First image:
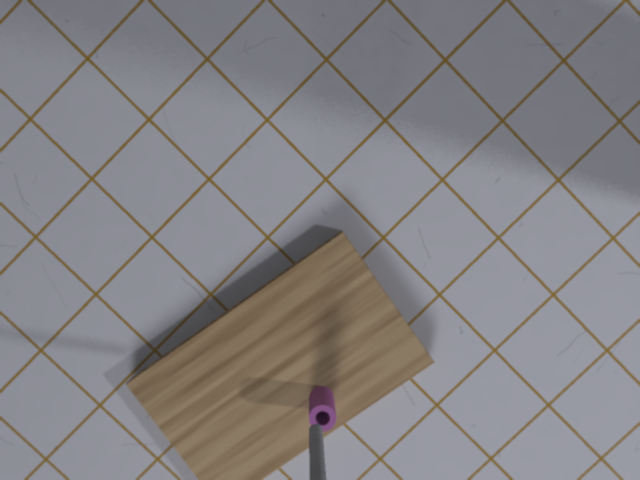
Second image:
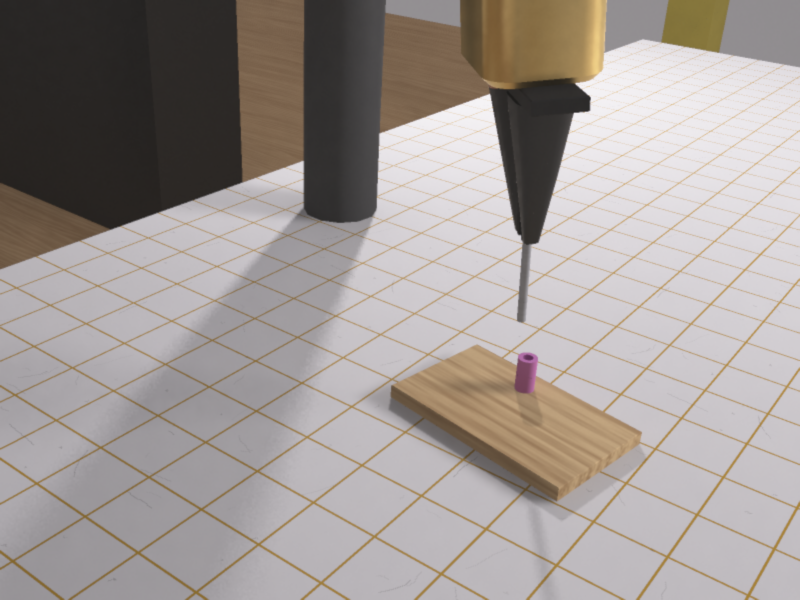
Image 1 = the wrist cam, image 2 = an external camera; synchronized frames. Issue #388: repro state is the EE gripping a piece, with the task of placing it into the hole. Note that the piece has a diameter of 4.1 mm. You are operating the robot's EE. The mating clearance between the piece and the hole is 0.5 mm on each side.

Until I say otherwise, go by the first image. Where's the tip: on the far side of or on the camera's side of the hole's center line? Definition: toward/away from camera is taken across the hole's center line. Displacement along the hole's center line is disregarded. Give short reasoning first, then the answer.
The first image: tip at (315, 430), hole at (322, 418)
The second image: tip at (521, 320), hole at (528, 357)
Let g be the gap along the axis, d the offset away from the first image's camera, and s the offset to the right in the first image
s ≈ -2.3 mm
In the first image it looks 3.2 mm out along the axis: 0.42 g + 0.91 d + 0.01 s = 3.2
In the second image it looks 16.2 mm out along the axis: 0.86 g + 0.18 d + 0.47 s = 16.2
Solving: g = 21.4 mm, d = -6.3 mm
=> Camera's side
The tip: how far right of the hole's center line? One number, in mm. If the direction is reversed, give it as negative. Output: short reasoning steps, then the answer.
Tip at (315, 430), hole at (322, 418)
Gap along the axis ≈ 21.4 mm
Pushed straight in, it lands at (315, 400)
Its miss has a component of 6.8 px left
Scale that way ≈ 2.91 px/mm
Offset = 6.8 / 2.91 = 2.3 mm
=> -2.3
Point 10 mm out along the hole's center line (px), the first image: (323, 432)
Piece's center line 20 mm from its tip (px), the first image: (317, 464)
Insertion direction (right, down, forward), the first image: [-0.01, -0.08, 1.00]
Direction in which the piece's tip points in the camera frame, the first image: [-0.02, -0.05, 1.00]
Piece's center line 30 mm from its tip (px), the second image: (525, 261)
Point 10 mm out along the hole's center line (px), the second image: (530, 339)
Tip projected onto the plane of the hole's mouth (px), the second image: (516, 360)
